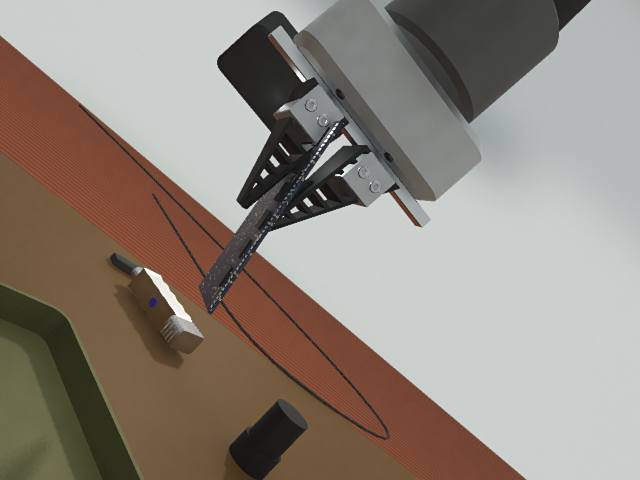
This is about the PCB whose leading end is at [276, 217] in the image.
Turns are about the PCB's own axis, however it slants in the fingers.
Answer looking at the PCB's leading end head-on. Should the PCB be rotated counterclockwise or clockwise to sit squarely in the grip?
clockwise

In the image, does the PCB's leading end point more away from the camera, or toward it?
toward

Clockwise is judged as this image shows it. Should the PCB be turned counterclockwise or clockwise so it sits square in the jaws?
clockwise

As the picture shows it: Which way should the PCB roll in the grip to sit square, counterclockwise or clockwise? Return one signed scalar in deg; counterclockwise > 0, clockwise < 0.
-15.1
